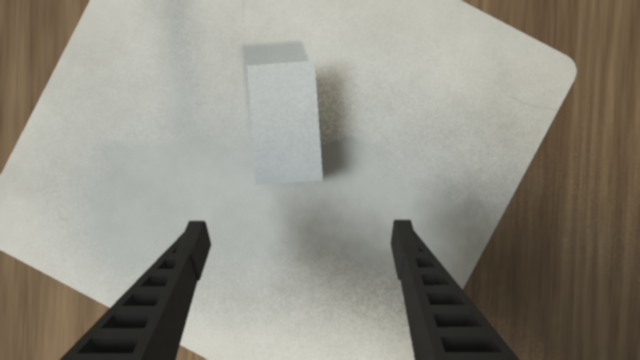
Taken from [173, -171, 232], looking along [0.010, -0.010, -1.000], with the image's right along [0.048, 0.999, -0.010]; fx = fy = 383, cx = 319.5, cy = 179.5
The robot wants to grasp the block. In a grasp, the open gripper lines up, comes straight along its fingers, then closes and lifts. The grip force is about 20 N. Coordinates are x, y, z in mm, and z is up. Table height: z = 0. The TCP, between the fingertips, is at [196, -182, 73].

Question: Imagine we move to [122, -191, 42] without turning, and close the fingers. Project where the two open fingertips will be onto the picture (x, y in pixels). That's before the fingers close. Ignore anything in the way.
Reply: [202, 76] and [355, 74]

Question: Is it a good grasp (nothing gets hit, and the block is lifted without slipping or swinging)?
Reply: No

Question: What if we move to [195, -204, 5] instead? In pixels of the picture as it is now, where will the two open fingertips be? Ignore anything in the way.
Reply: [207, 217] and [335, 216]

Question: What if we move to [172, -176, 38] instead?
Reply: [240, 175] and [390, 174]
